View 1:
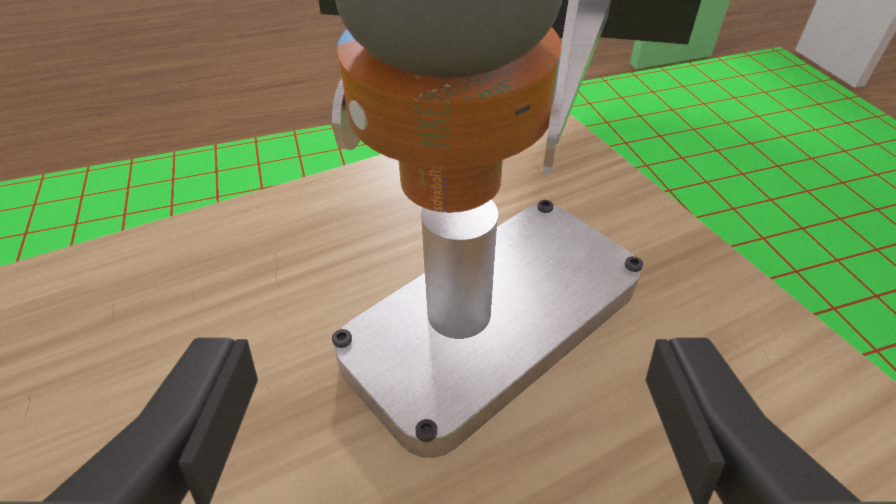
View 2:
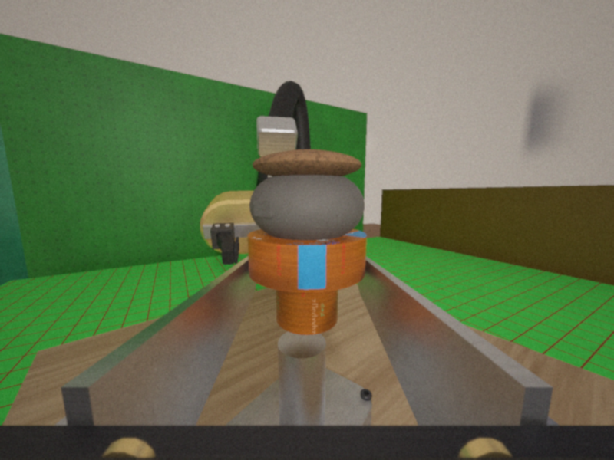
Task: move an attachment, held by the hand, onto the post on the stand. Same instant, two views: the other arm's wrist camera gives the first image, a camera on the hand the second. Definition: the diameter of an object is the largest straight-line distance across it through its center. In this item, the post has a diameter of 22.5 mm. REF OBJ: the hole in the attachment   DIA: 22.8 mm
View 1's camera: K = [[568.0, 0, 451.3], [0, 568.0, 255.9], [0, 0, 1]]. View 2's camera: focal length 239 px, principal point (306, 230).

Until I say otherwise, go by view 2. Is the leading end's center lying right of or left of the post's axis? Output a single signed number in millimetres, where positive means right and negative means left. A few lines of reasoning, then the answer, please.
Leading end at (307, 317), post at (301, 342)
Gap along the axis ≈ 12.0 mm
Pushed straight on, it lands at (307, 341)
Its miss has a component of 5.1 px right
Scale that way ≈ 2.13 px/mm
Offset = 5.1 / 2.13 = 2.4 mm
Final answer: 2.4
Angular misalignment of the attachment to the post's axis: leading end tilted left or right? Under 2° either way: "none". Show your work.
Leading end at (307, 317)
50 mm back along its center line: (307, 209)
If it were straight, that would be at (307, 209)
The difference has a component of 0.0 px right
At about 2.32 px/mm, that's 0.0 / 2.32 = 0.0 mm
Its upper end leans asin(0.0 / 50) = 0° that way
Final answer: none
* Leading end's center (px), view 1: (450, 180)
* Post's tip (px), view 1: (459, 213)
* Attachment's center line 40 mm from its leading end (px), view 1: (449, 41)
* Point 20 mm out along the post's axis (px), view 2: (301, 301)
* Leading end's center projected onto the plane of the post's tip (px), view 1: (451, 212)
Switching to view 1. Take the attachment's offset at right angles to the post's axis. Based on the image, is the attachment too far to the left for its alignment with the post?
Yes
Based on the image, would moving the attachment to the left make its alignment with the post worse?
Yes
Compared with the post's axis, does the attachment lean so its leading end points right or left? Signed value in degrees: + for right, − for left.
0
